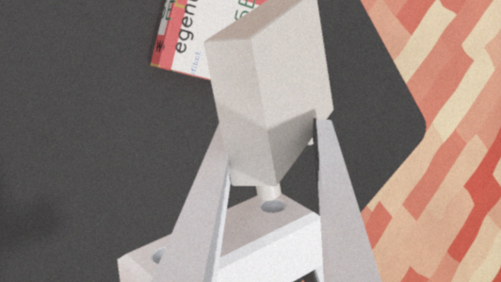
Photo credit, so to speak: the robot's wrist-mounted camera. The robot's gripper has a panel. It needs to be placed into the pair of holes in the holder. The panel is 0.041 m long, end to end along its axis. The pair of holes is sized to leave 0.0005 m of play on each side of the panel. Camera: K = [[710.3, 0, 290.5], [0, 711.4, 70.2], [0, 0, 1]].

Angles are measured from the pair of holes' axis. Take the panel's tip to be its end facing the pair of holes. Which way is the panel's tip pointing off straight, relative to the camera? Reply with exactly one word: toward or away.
toward
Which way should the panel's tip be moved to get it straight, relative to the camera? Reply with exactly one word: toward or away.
away
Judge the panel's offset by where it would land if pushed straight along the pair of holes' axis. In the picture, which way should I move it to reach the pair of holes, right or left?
left
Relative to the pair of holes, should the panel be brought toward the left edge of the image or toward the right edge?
It should be brought toward the left edge.
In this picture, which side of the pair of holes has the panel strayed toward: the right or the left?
It has strayed toward the right.
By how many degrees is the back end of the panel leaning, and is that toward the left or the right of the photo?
7°, toward the left.
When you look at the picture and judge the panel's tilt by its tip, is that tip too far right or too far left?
The tip is too far right.
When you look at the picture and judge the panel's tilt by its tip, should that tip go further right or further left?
The tip should go further left.
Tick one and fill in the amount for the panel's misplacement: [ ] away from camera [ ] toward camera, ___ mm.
Away from camera, 11.2 mm
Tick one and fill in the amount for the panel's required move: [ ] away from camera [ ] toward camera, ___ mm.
Toward camera, 11.2 mm
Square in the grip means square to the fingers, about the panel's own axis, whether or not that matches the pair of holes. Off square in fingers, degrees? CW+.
+19°
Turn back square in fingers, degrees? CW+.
-19°
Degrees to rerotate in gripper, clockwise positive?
-19°
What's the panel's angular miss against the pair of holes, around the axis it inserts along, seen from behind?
31 degrees counterclockwise
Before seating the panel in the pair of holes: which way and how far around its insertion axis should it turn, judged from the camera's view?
clockwise 31°
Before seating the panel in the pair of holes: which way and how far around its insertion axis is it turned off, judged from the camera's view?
counterclockwise 31°
